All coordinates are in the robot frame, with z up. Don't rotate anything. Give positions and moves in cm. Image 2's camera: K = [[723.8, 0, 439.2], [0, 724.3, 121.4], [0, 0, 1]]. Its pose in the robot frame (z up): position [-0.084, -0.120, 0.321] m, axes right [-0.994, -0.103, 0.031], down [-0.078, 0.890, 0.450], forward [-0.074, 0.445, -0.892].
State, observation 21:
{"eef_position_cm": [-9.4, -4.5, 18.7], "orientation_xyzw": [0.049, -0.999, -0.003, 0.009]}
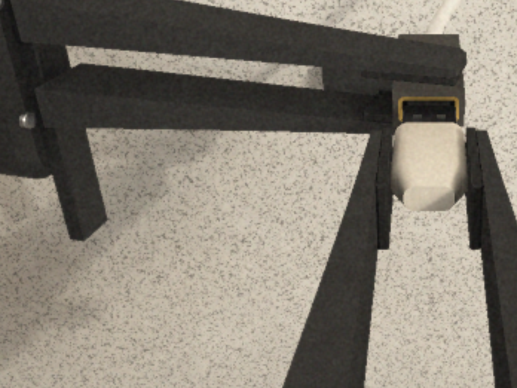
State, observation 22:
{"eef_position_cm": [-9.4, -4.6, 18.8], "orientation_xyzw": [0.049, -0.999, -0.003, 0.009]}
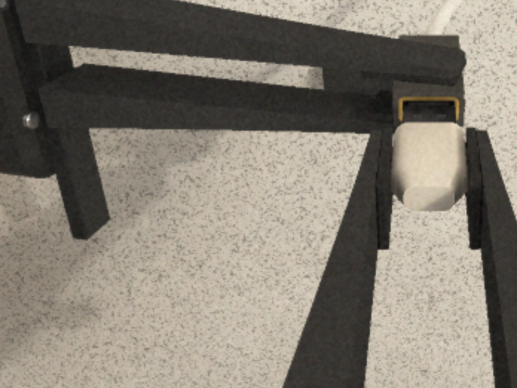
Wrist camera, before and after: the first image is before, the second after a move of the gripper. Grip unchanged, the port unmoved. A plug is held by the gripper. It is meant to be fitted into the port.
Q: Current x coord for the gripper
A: -9.4 cm
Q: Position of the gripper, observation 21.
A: [-9.4, -4.5, 18.7]
